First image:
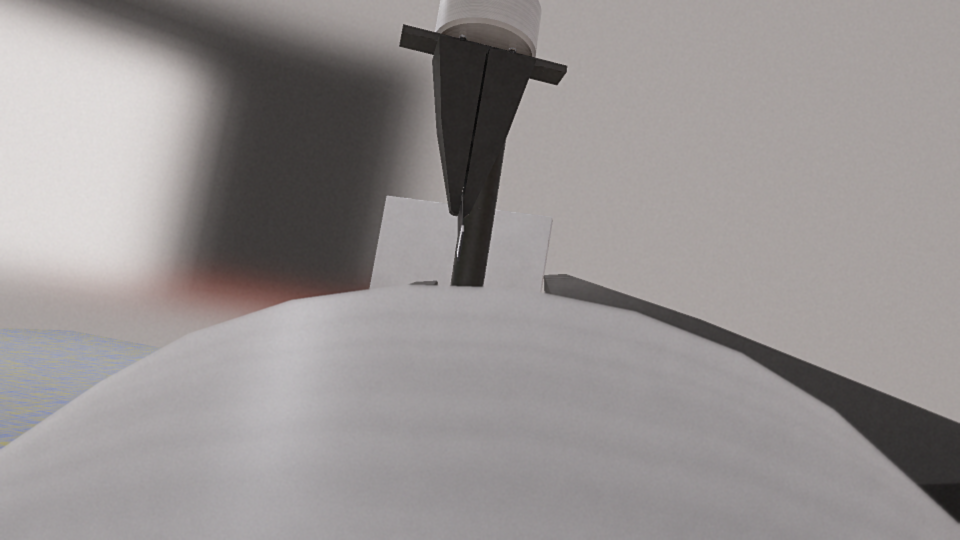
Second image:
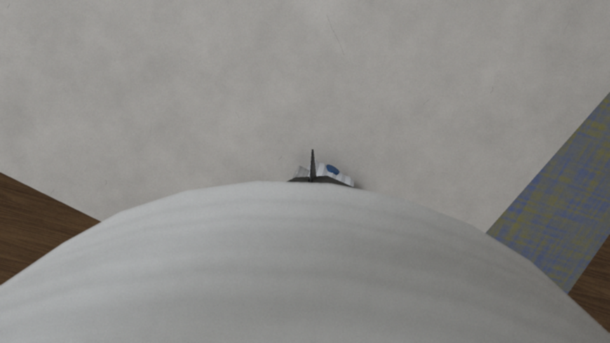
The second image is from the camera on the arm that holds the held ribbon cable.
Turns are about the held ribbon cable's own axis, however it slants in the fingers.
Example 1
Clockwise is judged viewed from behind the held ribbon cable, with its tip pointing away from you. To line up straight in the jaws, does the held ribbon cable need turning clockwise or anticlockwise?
anticlockwise
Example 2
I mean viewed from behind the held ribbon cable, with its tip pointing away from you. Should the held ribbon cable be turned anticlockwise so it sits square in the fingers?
yes
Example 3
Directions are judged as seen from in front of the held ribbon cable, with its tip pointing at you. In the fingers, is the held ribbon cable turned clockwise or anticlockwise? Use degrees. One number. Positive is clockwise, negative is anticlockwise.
-5.5
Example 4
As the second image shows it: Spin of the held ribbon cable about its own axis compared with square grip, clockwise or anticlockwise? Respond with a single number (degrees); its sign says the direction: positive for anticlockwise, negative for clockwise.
-5.5
